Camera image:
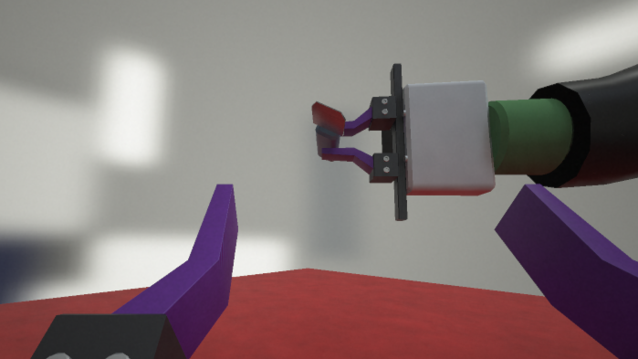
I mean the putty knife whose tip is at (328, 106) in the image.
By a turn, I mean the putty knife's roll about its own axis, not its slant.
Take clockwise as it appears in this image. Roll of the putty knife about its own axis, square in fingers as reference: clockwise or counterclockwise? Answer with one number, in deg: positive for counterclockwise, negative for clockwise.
-27
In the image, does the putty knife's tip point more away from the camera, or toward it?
toward
